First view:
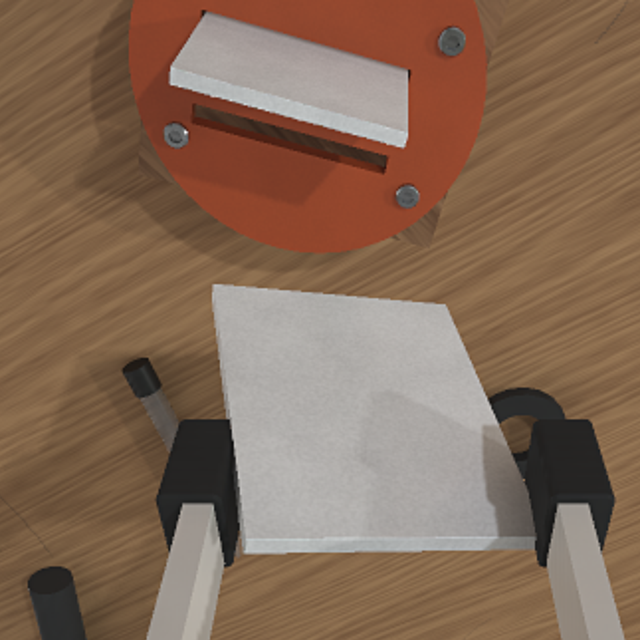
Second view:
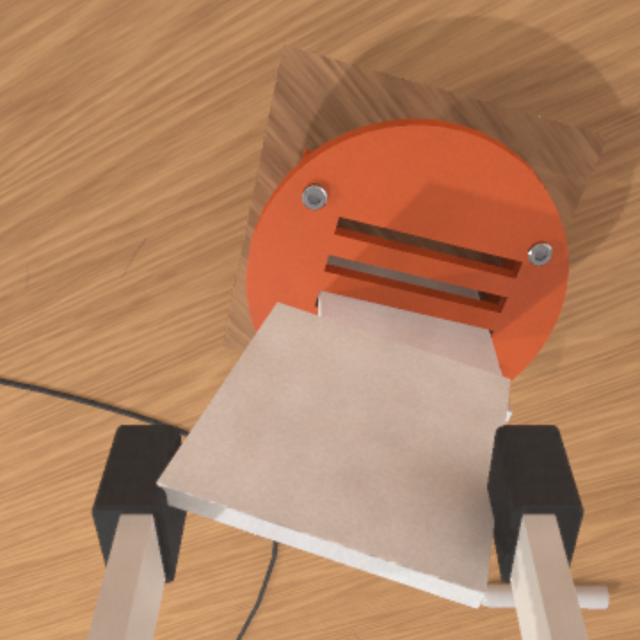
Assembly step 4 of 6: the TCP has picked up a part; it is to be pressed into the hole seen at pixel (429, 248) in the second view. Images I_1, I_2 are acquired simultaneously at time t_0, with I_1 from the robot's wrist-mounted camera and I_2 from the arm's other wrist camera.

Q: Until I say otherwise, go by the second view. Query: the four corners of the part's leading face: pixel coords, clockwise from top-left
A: (277, 301), (510, 378), (504, 392), (274, 316)
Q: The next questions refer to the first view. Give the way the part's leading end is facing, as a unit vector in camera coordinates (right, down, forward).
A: [-0.21, -0.73, 0.65]
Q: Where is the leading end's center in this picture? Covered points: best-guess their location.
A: (333, 301)
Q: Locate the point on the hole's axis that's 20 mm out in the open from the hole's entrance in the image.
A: (283, 170)
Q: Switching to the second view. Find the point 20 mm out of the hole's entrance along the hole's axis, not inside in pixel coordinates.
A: (437, 282)
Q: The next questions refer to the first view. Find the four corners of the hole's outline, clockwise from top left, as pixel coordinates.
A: (192, 103), (389, 156), (384, 174), (190, 123)
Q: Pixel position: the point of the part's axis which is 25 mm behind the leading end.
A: (355, 376)
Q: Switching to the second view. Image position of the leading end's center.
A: (391, 347)
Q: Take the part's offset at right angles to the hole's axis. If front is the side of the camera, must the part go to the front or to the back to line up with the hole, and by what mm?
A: To the back, 11.7 mm.
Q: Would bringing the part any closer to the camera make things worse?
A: Yes
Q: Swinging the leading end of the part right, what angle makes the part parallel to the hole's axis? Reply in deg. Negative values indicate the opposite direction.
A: -12
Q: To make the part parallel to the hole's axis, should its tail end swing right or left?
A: Right
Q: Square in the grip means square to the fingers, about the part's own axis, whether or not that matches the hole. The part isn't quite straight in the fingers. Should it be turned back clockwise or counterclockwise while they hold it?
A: It should be turned back counterclockwise, 14 degrees.
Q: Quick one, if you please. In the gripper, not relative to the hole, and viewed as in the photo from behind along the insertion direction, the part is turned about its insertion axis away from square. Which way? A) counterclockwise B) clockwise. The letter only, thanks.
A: B
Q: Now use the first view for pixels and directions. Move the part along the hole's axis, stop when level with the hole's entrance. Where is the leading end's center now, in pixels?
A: (348, 173)
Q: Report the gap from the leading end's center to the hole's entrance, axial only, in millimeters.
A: 66.4
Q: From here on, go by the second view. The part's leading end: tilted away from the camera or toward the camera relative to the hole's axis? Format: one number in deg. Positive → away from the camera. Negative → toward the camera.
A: +7
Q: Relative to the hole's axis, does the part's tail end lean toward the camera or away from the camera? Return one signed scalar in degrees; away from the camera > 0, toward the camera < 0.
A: -7
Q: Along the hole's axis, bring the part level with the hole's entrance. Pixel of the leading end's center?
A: (375, 217)
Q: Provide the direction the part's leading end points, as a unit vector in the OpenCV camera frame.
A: [0.21, -0.57, 0.79]
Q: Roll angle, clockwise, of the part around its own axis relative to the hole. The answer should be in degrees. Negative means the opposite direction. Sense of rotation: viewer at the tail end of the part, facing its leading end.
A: -1
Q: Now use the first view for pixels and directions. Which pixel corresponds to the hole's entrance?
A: (291, 140)
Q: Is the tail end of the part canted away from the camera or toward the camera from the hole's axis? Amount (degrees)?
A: 1 degree away
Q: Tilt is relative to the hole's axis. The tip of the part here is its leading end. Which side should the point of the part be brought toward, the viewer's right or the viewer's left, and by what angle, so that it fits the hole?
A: The viewer's right, 14°
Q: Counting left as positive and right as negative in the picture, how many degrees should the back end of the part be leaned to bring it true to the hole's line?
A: 14°
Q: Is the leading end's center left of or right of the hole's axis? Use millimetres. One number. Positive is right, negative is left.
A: +16.5
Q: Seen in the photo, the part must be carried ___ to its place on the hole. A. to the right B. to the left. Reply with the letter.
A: B
